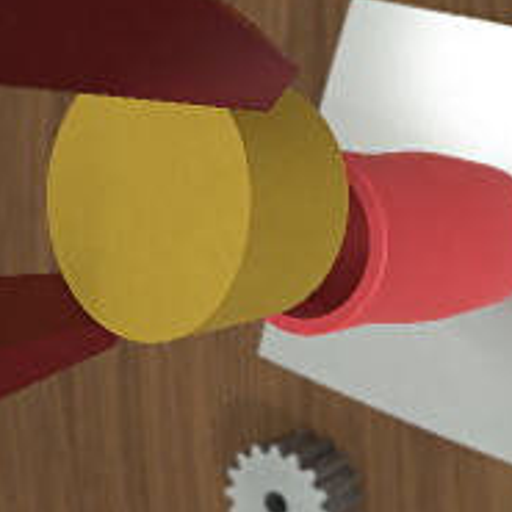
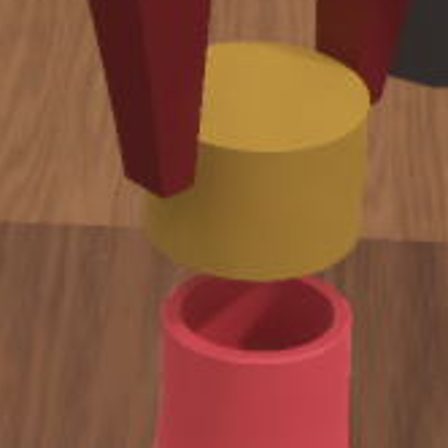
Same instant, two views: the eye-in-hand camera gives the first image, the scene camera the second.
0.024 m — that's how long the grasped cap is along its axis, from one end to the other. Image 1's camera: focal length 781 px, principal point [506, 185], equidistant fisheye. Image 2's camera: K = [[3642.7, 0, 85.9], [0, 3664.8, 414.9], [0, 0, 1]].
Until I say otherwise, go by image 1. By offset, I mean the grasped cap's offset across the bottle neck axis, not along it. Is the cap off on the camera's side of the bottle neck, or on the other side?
the other side
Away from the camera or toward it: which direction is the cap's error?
Away from the camera.
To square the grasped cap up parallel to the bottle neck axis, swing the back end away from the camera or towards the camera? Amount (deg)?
away, 1 deg
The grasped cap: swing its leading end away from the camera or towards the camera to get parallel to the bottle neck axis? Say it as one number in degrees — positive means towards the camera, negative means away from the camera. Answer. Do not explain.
1
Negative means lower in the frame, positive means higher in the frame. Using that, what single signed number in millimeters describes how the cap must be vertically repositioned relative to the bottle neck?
-6.5 mm
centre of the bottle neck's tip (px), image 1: [300, 240]
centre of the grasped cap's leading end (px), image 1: [245, 198]
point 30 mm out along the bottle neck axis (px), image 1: [178, 243]
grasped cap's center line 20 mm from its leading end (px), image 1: [156, 198]
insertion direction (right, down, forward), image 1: [0.30, 0.05, 0.95]
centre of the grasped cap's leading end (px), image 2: [251, 223]
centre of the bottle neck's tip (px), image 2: [257, 311]
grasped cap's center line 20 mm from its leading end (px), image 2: [257, 116]
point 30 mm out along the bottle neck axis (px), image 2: [263, 148]
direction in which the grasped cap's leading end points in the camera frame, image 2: [-0.03, 0.82, 0.56]
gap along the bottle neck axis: 0.0127 m
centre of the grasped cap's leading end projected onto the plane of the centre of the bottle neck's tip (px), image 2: [248, 291]
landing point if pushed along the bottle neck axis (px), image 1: [291, 200]
